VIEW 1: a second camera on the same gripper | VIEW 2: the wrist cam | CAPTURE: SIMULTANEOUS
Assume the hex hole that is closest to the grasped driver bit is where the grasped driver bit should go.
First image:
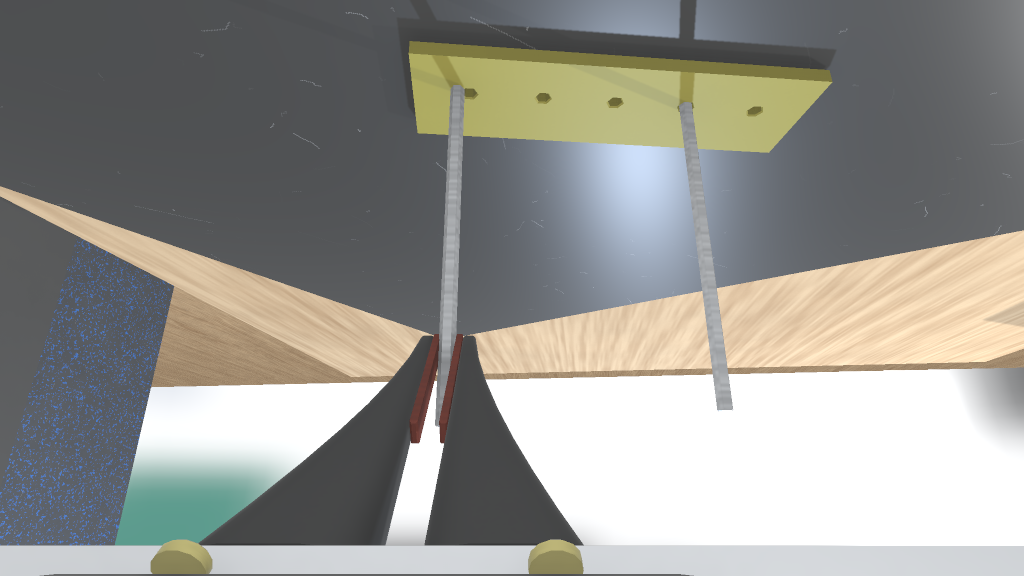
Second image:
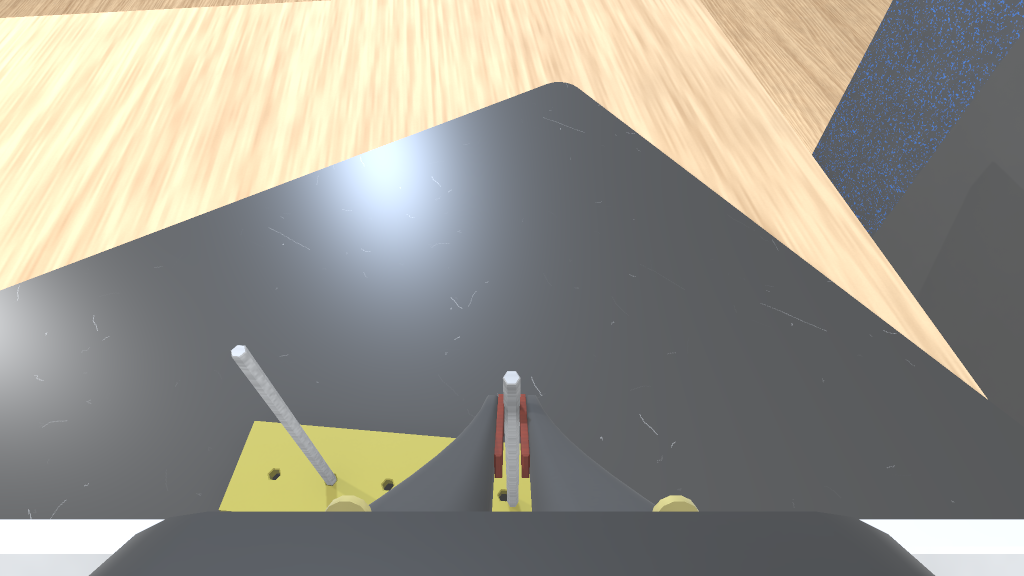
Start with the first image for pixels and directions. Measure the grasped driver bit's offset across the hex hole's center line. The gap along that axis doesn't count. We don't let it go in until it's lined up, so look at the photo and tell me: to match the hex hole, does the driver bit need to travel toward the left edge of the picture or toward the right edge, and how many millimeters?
Toward the right edge, 2.9 mm
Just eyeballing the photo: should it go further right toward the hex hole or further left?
It should go further right.
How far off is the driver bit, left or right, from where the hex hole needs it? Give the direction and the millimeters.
2.9 mm left
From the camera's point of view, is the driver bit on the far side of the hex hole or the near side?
The near side
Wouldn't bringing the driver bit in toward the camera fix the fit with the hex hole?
No
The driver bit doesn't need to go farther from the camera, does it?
Yes, it does.
